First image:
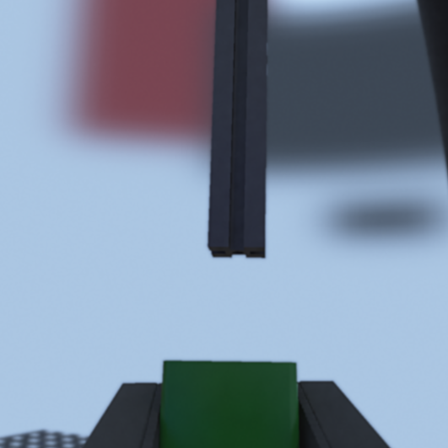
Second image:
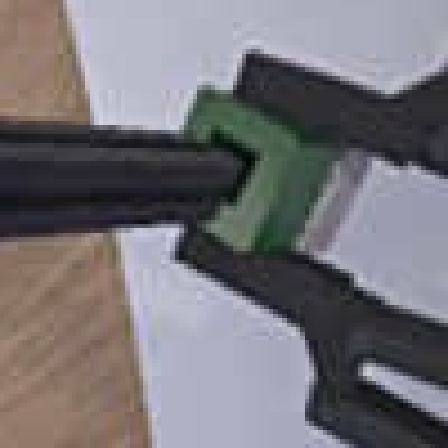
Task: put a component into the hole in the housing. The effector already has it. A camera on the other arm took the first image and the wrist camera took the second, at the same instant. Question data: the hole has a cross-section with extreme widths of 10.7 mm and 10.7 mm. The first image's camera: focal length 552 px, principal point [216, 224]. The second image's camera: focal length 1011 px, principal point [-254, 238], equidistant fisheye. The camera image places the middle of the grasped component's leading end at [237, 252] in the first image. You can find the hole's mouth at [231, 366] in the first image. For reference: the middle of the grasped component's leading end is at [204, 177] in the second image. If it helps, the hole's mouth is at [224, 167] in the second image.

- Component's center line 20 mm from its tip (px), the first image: [239, 149]
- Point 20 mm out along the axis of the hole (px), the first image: [232, 259]
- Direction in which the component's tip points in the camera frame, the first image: [-0.03, 0.97, -0.25]
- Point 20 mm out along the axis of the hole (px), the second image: [167, 163]
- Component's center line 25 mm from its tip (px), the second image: [129, 177]
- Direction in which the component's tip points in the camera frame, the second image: [0.77, -0.05, 0.64]
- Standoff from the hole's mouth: 19.5 mm
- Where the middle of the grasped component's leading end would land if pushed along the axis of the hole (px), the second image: [257, 180]
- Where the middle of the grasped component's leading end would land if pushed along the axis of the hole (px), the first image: [236, 363]
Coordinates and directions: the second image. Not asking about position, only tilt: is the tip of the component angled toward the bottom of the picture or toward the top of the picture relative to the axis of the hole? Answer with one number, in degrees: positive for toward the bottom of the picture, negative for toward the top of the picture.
-1
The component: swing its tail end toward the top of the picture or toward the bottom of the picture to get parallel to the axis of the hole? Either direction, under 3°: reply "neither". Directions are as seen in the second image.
neither
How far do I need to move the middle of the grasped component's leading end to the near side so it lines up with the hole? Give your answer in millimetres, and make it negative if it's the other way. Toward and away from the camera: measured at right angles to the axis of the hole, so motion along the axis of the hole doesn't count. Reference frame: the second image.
-6.6
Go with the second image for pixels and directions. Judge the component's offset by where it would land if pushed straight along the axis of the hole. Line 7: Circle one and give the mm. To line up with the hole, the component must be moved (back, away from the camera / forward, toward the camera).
Back, away from the camera, 6.6 mm
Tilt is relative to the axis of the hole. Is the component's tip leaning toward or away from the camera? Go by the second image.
It's leaning away from the camera.
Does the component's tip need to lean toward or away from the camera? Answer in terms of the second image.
It needs to lean toward the camera.
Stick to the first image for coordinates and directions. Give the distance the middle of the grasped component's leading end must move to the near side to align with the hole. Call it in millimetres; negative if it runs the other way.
-6.8
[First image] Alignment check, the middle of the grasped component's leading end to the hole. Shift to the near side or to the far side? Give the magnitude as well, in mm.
6.8 mm to the far side
